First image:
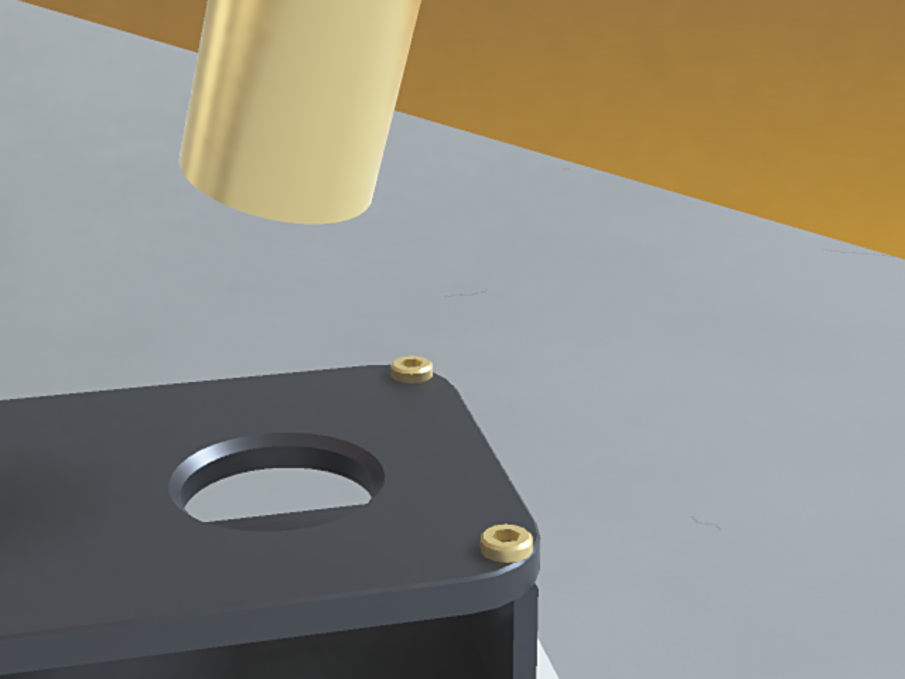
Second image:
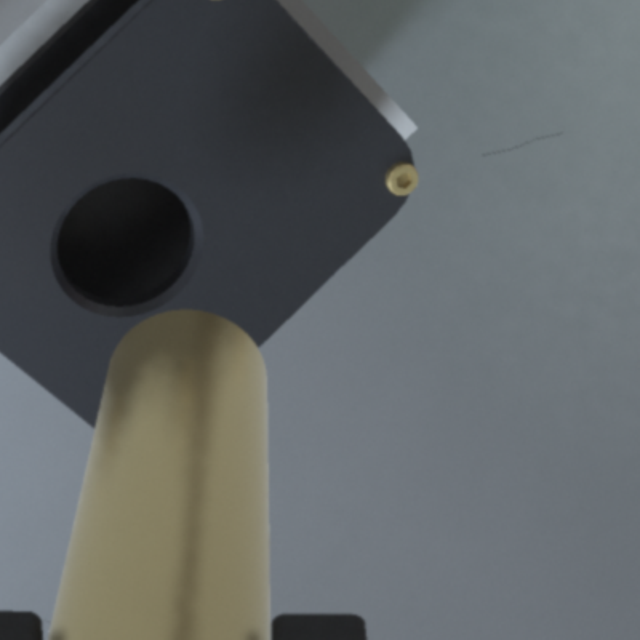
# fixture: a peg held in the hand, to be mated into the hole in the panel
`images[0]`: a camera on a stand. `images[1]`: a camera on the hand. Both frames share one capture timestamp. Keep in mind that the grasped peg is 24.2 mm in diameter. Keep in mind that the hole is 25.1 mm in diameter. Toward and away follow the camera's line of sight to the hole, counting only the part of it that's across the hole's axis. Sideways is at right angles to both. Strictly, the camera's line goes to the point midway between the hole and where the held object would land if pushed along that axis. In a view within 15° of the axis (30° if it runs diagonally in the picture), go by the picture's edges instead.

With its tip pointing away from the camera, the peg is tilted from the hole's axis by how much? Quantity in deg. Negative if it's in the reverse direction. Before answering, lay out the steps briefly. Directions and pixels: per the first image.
If it were straight, the peg would be seen about 74° from end-on
It's seen about 65° from end-on
Its rear end leans 74 - 65 = 9° nearer to the camera, so its tip points further from the camera
=> 9
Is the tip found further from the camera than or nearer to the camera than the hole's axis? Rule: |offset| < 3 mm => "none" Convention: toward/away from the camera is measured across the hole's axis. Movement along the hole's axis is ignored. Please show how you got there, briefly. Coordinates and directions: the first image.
The first image: tip at (276, 176), hole at (277, 479)
The second image: tip at (187, 381), hole at (128, 246)
Let g be the gap along the axis, d the offset away from the first image's camera, and s the offset to the right in the first image
s ≈ 1.7 mm
In the first image it looks 37.3 mm out along the axis: 0.89 g + 0.45 d = 37.3
In the second image it looks 22.3 mm out along the axis: 0.44 g + 0.87 d + 0.23 s = 22.3
Solving: g = 39.2 mm, d = 5.4 mm
=> Further
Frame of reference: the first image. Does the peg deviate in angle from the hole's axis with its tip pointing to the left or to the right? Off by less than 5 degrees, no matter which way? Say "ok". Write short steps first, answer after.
Tip at (276, 176)
20 mm back along its center line: (309, 25)
If it were straight, that would be at (269, 15)
The difference has a component of 38.8 px to the right
At about 8.46 px/mm, that's 38.8 / 8.46 = 4.6 mm
Its rear end leans asin(4.6 / 20) = 13° that way, so its tip points to the left
=> Left
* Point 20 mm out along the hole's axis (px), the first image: (270, 335)
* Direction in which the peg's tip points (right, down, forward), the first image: [-0.24, 0.85, 0.48]
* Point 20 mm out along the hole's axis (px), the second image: (149, 294)
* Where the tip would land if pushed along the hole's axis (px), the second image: (139, 274)
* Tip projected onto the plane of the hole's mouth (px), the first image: (289, 458)
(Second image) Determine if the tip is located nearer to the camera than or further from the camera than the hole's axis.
Further
